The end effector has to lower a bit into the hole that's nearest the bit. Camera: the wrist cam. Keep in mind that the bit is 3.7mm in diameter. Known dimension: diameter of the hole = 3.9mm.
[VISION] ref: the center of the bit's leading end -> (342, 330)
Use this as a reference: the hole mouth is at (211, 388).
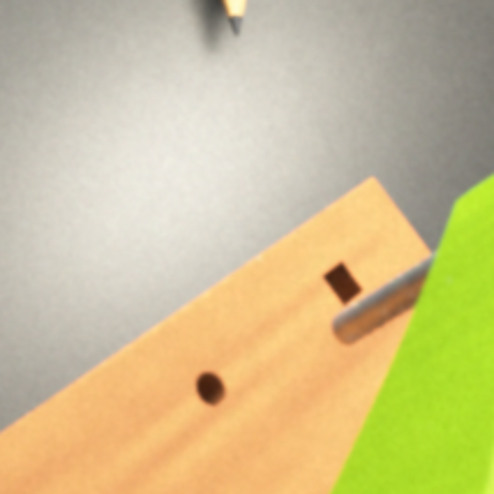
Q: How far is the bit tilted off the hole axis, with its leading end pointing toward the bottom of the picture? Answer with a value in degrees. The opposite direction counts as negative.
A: -4

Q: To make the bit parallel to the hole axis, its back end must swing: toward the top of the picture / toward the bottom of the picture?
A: Up

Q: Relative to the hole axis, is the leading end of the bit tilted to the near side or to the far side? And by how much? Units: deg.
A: Far side, 5°

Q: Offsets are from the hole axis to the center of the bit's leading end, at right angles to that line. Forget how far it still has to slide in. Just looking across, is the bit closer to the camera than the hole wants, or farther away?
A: farther away

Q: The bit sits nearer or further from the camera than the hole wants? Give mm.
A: Further, 3.3 mm.
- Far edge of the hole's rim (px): (222, 380)
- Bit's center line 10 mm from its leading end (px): (400, 294)
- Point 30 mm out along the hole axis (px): (378, 256)

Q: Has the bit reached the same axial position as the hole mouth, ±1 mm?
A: No
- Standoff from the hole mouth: 17.5 mm
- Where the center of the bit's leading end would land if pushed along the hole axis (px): (248, 402)
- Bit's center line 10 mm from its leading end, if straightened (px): (401, 285)
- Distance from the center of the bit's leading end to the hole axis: 5.1 mm
